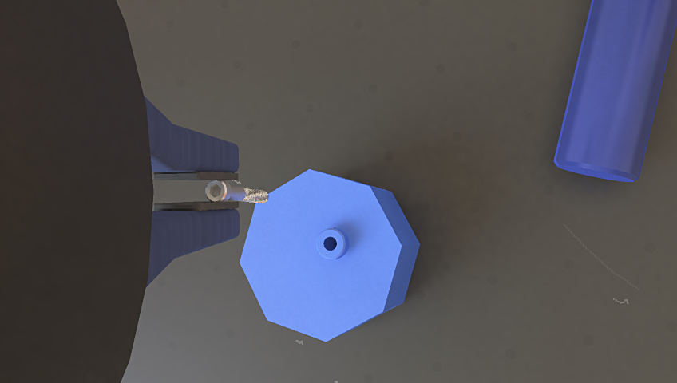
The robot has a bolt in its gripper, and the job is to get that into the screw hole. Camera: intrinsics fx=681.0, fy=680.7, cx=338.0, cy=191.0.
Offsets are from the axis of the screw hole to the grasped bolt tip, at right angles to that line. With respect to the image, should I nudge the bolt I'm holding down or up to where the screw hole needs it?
down
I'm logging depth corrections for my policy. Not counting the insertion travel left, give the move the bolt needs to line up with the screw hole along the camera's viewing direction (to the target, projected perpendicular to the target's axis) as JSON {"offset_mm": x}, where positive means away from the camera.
{"offset_mm": -10}
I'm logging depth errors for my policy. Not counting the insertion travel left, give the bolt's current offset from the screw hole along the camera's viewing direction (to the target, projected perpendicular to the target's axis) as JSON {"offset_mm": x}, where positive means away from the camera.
{"offset_mm": 10}
